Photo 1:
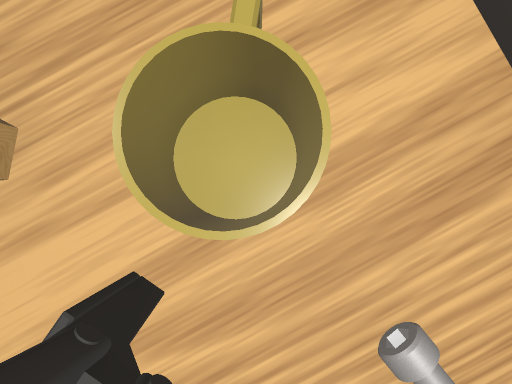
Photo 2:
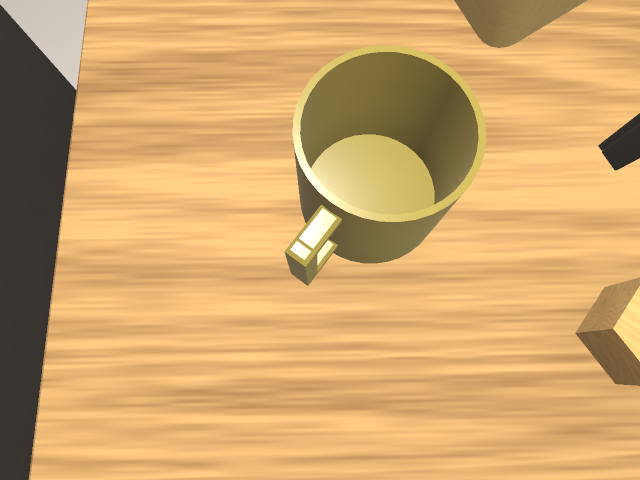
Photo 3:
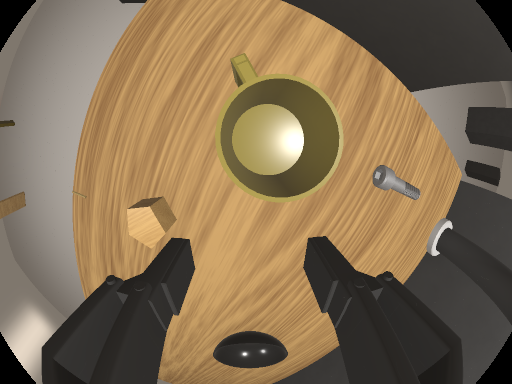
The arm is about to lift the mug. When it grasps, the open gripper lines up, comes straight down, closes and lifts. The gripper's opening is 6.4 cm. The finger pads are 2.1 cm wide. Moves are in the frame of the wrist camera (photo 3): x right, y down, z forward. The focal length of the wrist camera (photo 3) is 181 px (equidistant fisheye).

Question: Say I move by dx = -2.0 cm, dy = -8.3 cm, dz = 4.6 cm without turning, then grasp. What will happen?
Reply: It's held firmly, and lifts cleanly.

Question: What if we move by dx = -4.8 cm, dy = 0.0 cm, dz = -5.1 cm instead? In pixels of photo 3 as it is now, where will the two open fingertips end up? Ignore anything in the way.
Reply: (67, 271) and (192, 305)

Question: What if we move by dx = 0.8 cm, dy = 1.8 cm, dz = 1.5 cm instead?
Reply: (213, 273) and (309, 270)

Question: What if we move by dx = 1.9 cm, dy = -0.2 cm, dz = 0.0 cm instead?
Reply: (225, 253) and (335, 247)
